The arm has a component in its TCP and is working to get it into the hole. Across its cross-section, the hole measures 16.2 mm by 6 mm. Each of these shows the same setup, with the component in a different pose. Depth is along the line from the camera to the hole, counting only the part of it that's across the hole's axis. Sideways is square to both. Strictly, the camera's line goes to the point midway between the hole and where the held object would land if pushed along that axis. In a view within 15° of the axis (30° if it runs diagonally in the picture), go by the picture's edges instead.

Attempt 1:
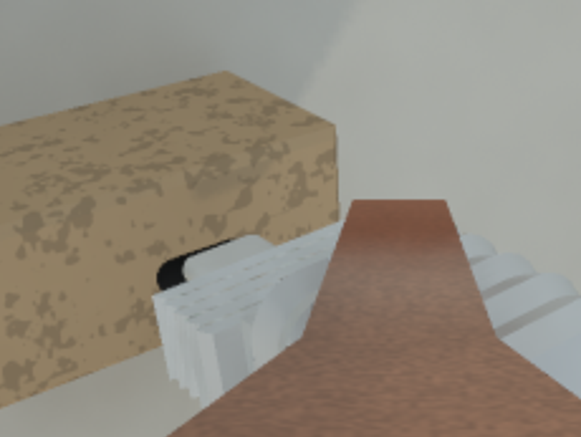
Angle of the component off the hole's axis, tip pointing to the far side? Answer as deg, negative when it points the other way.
2

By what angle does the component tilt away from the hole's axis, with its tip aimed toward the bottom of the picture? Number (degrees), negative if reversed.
1

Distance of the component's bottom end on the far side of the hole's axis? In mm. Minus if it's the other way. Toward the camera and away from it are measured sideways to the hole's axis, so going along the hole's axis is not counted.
-3.6

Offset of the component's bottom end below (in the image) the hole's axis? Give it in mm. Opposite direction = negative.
-3.1
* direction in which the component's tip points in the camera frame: [-0.62, -0.36, 0.70]
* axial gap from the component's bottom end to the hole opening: 7.3 mm

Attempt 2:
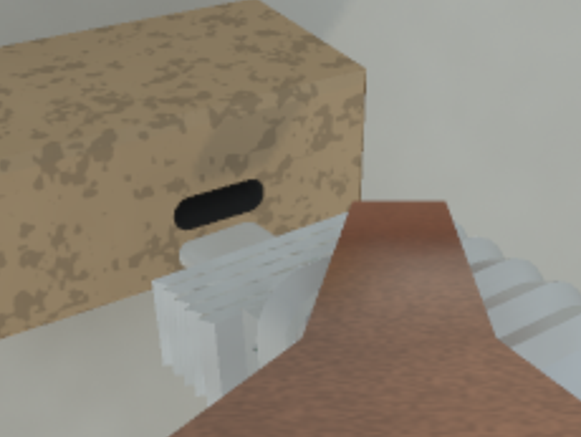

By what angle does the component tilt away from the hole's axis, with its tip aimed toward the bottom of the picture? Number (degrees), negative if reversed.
5

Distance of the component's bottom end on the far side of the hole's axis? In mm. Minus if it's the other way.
-1.1

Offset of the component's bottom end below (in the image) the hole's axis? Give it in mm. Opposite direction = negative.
4.5
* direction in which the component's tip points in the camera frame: [-0.63, -0.41, 0.67]
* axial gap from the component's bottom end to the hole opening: 7.2 mm

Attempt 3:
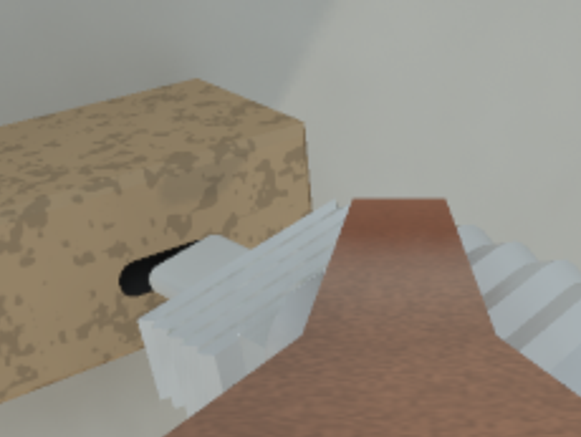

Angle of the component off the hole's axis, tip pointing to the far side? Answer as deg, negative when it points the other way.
-8

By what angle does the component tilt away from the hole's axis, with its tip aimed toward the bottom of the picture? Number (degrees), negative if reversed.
5

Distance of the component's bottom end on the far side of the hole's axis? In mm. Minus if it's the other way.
-2.6

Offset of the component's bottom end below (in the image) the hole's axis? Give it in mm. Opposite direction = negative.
-2.5
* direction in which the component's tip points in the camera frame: [-0.74, -0.33, 0.58]
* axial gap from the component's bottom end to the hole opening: 6.8 mm

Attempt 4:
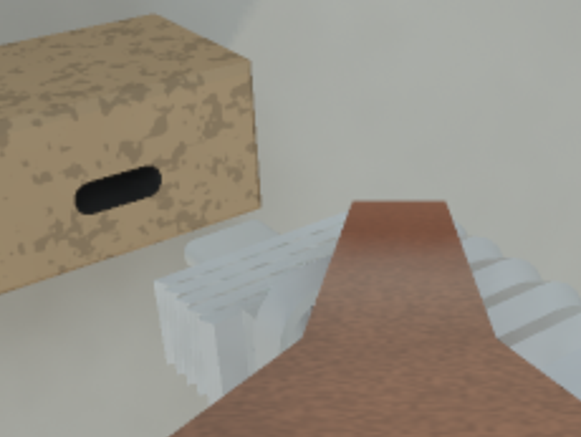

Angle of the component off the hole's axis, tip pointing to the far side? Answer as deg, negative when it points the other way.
1

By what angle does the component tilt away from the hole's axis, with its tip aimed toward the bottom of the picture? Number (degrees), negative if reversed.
-1

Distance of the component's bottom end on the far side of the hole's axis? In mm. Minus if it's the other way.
1.5

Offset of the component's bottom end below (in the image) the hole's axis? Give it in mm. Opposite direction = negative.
-3.4
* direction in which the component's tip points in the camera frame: [-0.61, -0.41, 0.68]
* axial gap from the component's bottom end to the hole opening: 28.8 mm

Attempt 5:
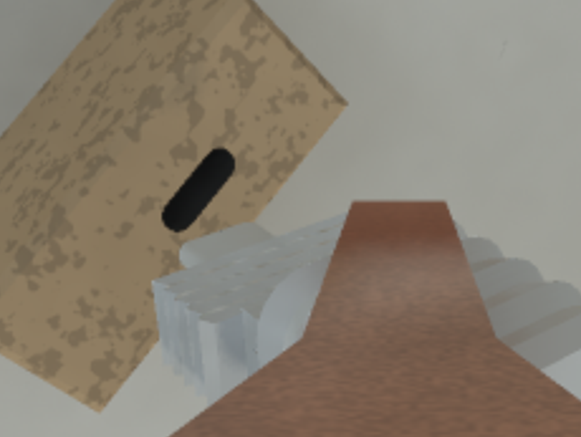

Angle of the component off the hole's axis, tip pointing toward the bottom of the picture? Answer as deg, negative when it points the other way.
-5

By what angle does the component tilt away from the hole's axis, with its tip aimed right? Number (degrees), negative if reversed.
-4

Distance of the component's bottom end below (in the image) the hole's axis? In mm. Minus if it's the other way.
3.8

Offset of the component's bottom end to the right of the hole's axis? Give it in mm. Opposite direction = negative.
-3.6
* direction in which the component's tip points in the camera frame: [-0.63, -0.41, 0.67]
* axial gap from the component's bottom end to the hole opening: 13.9 mm

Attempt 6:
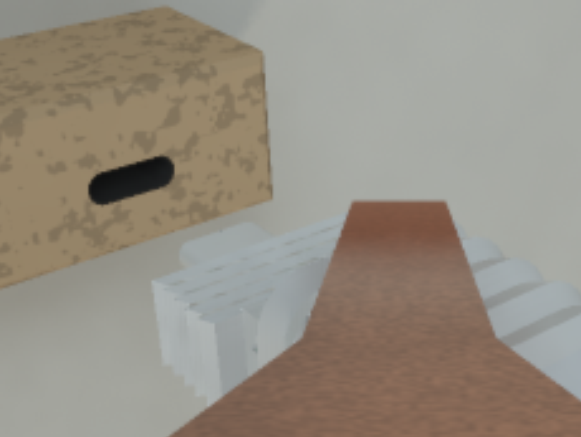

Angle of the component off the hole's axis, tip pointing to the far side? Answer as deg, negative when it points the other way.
0

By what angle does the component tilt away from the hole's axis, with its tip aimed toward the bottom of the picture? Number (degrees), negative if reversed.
0

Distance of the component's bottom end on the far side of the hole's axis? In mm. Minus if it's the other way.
0.0

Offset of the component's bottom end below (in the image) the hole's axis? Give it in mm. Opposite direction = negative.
0.0
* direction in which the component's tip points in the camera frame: [-0.63, -0.41, 0.67]
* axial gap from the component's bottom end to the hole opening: 28.8 mm
